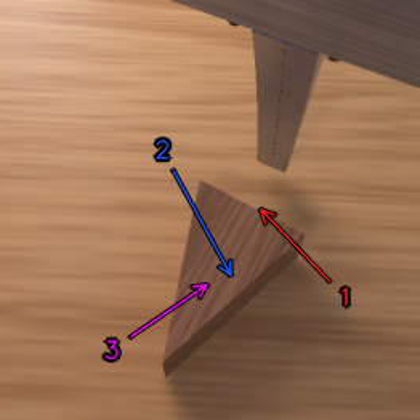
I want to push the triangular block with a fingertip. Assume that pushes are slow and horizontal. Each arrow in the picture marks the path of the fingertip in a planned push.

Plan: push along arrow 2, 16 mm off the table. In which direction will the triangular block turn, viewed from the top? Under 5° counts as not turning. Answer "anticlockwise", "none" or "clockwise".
clockwise
